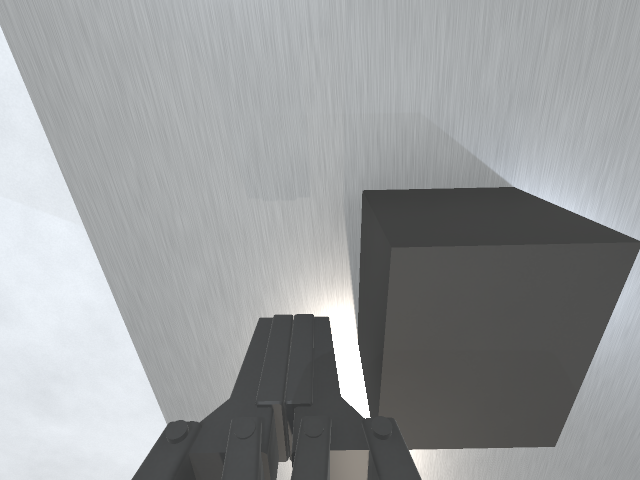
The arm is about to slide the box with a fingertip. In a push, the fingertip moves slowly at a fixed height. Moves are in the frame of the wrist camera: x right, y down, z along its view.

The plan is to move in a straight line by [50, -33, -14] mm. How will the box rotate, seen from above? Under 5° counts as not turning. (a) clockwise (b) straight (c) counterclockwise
a

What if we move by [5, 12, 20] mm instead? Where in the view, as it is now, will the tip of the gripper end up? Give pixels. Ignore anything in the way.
[311, 354]

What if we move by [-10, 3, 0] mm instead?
[266, 347]

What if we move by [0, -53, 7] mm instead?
[296, 197]

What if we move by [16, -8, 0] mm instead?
[340, 317]

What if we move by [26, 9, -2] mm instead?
[366, 366]

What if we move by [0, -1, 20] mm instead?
[299, 323]

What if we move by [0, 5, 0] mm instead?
[295, 354]

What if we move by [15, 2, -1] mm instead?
[336, 346]
